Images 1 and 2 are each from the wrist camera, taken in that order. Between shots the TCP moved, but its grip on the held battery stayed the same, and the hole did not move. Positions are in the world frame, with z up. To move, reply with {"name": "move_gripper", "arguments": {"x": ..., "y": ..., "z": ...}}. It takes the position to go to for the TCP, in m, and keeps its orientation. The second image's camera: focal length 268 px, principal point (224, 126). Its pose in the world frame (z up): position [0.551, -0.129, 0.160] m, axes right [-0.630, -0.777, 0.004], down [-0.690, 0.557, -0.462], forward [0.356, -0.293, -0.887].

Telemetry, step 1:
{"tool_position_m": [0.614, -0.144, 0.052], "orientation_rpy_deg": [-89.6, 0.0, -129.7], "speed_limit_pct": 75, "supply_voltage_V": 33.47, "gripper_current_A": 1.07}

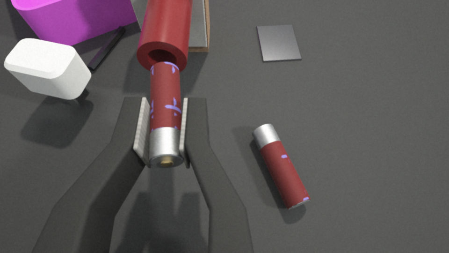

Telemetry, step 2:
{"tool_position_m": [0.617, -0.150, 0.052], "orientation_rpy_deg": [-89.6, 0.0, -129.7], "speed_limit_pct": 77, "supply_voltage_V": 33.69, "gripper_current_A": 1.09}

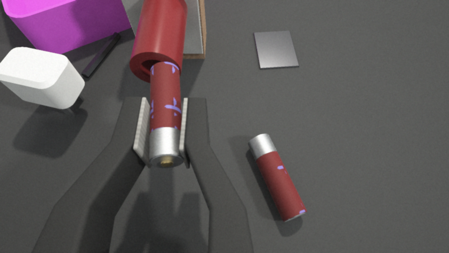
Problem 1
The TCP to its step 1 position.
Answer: {"name": "move_gripper", "arguments": {"x": 0.614, "y": -0.144, "z": 0.052}}

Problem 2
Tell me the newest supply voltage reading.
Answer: 33.69 V

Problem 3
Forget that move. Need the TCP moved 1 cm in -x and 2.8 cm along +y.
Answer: {"name": "move_gripper", "arguments": {"x": 0.607, "y": -0.122, "z": 0.052}}

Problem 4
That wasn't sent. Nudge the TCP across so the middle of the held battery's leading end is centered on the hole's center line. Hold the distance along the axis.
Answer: {"name": "move_gripper", "arguments": {"x": 0.621, "y": -0.145, "z": 0.048}}
